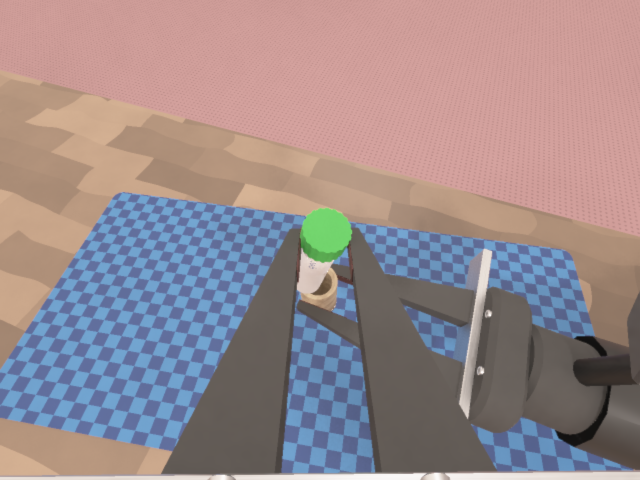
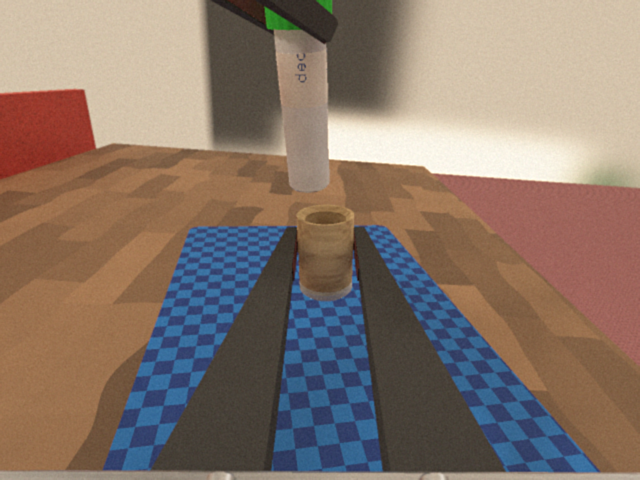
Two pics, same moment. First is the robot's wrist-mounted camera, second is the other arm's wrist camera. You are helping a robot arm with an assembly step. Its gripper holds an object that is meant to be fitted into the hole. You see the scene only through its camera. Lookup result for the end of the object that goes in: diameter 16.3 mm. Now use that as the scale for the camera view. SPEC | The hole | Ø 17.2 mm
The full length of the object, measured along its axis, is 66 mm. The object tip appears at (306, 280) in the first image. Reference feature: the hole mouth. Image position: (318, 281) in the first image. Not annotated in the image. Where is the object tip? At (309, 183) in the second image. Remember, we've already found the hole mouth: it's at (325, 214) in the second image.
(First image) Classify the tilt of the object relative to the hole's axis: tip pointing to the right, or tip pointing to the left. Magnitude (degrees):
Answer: Left, 10°

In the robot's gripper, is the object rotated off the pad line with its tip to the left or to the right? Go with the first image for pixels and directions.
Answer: Left

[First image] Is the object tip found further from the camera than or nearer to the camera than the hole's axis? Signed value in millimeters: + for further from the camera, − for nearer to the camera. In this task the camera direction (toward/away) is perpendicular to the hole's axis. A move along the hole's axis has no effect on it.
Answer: -3.8

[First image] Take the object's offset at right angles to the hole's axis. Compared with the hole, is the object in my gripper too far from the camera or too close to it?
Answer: It's too close to the camera.

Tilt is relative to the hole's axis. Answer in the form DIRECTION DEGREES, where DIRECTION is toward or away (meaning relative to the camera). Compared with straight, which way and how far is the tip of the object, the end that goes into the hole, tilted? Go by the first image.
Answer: away 6

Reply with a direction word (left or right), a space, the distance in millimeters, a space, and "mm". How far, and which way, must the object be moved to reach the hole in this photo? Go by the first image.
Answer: right 6.7 mm
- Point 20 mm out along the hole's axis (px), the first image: (317, 266)
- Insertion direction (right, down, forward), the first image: [0.02, 0.50, 0.87]
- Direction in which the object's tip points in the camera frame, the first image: [-0.16, 0.41, 0.90]
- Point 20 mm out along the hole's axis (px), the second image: (325, 165)
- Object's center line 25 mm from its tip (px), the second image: (305, 122)
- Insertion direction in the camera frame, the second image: [0.01, 0.90, 0.43]
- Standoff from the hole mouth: 11.6 mm
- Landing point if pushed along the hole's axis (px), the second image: (310, 210)
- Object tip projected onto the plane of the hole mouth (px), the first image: (307, 288)

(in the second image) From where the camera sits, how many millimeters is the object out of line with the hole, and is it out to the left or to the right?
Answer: 6.2 mm, to the left
